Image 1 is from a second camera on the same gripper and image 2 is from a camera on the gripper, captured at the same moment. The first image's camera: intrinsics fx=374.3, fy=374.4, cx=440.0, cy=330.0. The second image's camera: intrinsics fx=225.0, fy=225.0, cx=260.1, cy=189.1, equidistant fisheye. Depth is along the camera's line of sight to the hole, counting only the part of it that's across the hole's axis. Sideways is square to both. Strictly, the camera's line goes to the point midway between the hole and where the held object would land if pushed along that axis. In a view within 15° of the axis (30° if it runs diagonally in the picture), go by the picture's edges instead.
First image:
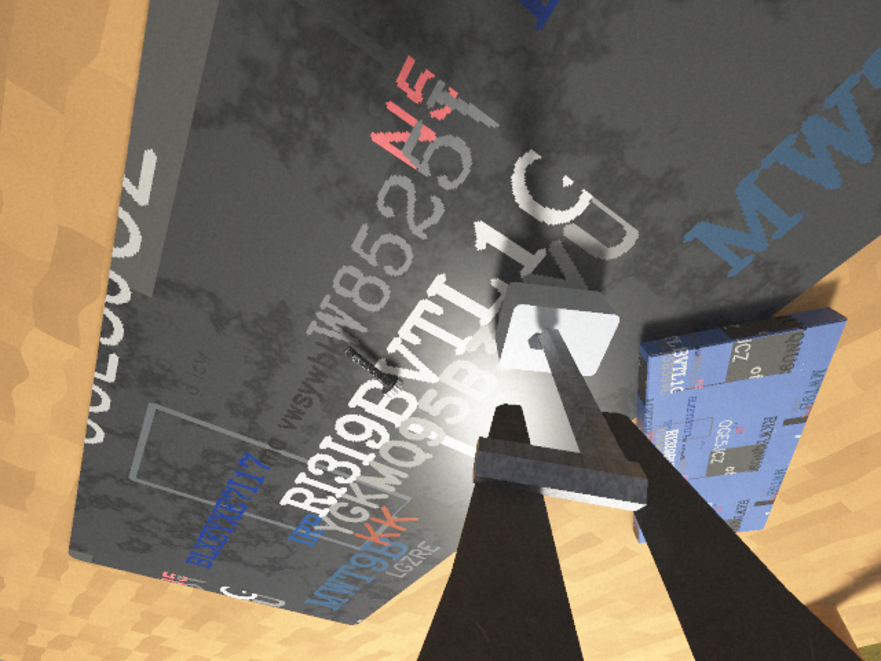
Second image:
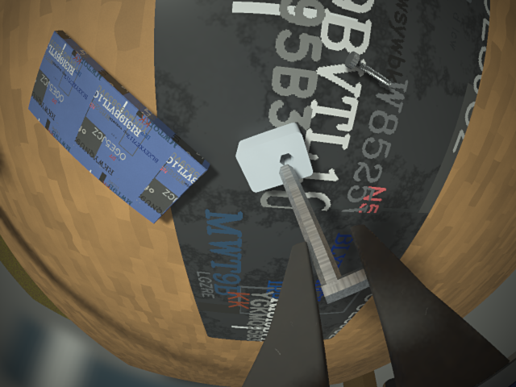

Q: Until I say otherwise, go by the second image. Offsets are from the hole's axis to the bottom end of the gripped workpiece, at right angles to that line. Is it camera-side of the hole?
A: No.
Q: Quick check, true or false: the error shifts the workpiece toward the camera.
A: False
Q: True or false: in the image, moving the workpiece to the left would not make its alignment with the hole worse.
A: False
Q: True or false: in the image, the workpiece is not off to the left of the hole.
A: False
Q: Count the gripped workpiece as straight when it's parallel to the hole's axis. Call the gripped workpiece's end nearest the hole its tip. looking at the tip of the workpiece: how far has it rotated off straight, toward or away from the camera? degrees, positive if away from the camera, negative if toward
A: -11.5°
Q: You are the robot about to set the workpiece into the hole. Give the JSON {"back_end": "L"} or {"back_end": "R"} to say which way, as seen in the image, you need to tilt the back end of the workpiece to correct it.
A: {"back_end": "L"}
